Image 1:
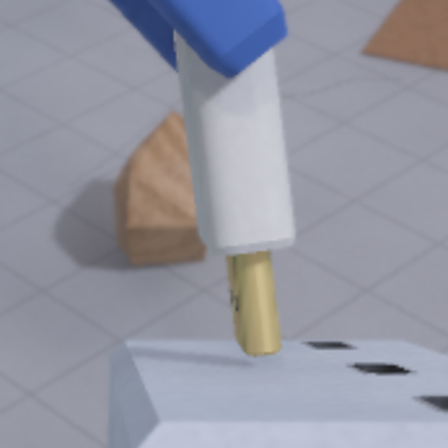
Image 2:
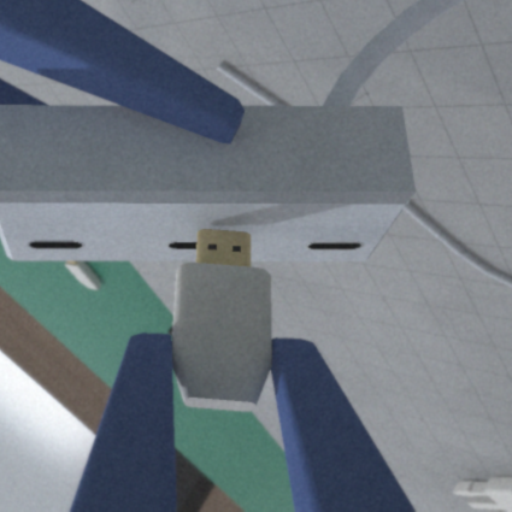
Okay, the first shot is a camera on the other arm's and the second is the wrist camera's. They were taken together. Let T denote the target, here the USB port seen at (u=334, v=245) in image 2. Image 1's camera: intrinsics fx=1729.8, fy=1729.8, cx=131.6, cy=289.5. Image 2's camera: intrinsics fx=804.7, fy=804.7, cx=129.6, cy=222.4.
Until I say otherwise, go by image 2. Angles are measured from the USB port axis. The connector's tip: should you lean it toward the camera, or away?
toward

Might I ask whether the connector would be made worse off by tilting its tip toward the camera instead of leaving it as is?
No

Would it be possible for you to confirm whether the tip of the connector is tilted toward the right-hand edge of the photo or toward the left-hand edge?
It is tilted toward the right-hand edge.

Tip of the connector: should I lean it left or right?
Left.

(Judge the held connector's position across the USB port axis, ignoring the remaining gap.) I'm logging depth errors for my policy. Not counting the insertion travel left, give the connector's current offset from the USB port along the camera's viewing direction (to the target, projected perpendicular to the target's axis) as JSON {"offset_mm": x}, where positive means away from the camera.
{"offset_mm": -11.0}

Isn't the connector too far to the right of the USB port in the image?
No

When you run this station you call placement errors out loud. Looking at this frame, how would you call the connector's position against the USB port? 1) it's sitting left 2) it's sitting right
1
